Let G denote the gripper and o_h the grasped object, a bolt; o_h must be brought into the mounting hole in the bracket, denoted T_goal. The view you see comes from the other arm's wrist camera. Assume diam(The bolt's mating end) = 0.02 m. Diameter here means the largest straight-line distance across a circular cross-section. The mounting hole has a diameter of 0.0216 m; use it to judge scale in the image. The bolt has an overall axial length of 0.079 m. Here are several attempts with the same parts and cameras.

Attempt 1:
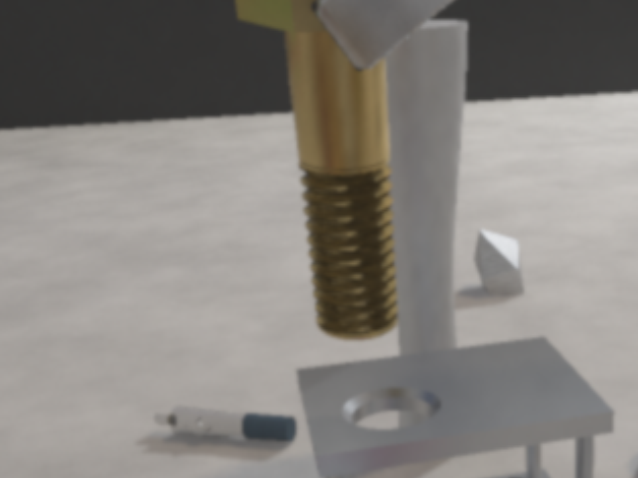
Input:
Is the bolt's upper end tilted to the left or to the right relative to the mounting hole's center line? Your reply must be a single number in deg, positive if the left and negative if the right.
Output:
-1.9
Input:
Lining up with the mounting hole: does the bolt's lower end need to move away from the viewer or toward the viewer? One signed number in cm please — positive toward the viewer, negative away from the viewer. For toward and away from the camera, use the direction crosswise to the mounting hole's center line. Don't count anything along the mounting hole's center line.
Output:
-0.54
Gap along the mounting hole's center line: 2.47 cm

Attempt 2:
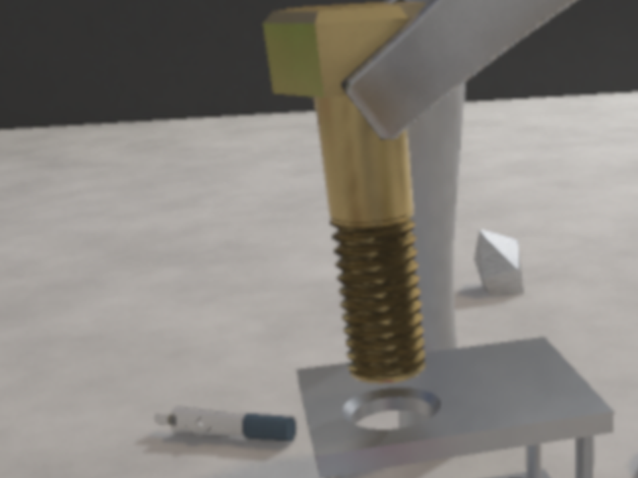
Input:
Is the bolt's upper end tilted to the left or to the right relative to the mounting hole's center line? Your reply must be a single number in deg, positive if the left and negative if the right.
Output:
0.3
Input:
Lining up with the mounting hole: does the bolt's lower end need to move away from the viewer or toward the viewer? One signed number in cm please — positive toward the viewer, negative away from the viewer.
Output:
-0.02
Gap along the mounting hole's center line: 1.04 cm

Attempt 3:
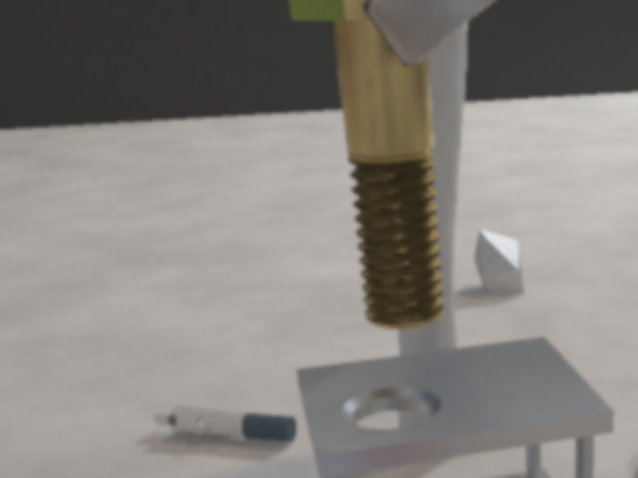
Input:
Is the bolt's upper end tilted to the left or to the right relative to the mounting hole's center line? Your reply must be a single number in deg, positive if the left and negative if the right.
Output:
0.0
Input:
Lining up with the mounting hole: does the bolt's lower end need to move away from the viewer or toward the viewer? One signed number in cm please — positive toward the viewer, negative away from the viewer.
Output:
0.05
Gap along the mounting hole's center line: 2.35 cm
